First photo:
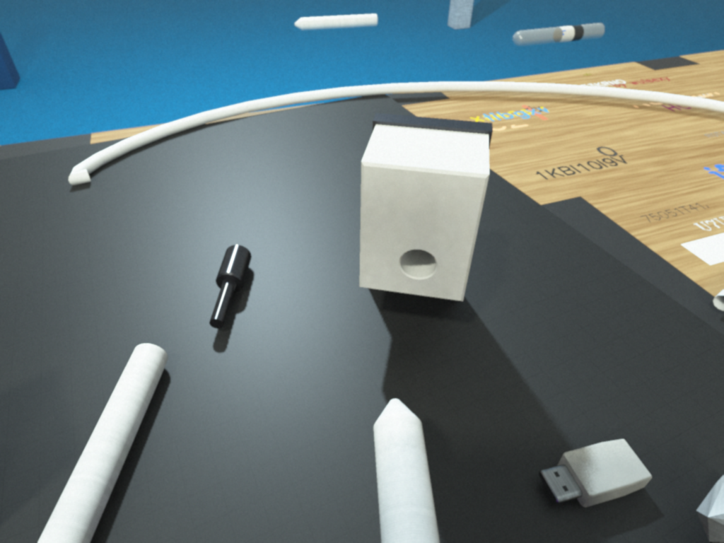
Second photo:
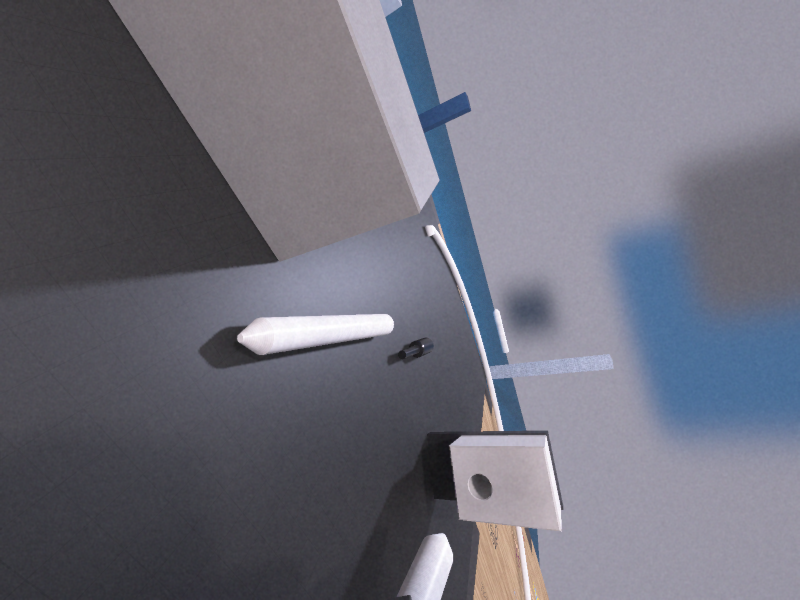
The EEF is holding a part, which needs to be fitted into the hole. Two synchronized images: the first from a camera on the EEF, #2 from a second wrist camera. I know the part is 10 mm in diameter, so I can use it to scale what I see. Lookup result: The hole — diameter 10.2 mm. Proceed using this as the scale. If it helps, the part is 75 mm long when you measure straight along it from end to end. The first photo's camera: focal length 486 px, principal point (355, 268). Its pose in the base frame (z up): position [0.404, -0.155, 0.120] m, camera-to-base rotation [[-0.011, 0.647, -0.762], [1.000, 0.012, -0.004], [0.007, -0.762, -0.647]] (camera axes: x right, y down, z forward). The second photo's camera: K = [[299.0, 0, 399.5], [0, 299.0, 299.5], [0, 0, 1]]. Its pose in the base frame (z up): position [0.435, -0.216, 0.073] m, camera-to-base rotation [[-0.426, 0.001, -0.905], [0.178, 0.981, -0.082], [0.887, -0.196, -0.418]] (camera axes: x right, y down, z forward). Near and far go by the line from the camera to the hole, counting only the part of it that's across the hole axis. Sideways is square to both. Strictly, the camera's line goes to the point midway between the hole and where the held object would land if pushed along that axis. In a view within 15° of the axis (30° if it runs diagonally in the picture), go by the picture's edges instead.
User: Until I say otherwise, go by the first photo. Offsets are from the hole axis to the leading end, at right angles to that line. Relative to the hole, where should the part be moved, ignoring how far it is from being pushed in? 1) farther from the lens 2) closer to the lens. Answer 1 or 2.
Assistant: 2
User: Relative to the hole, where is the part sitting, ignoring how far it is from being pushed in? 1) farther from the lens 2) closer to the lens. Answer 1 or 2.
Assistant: 1
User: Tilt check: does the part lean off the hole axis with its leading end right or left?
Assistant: Left
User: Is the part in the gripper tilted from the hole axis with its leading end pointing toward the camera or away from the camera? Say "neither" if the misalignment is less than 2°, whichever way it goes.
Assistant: neither
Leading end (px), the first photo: (394, 401)
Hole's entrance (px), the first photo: (418, 264)
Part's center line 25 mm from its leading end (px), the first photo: (408, 523)
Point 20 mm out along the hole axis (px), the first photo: (410, 314)
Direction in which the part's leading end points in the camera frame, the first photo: [-0.03, -0.66, 0.75]
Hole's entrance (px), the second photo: (479, 486)
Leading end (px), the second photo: (443, 536)
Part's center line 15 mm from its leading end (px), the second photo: (426, 578)
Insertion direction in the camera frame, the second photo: [0.45, 0.18, 0.87]
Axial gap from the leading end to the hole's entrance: 45 mm
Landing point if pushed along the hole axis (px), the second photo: (475, 485)
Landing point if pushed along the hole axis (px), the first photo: (415, 269)
